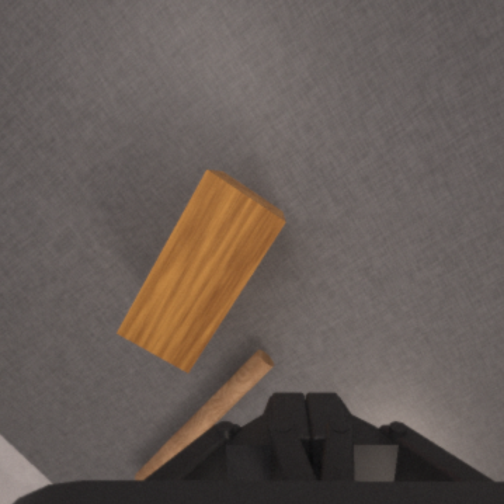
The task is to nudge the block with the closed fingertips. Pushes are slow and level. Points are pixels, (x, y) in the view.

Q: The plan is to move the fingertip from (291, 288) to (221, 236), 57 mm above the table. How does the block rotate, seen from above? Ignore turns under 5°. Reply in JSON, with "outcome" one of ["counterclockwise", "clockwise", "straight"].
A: {"outcome": "counterclockwise"}
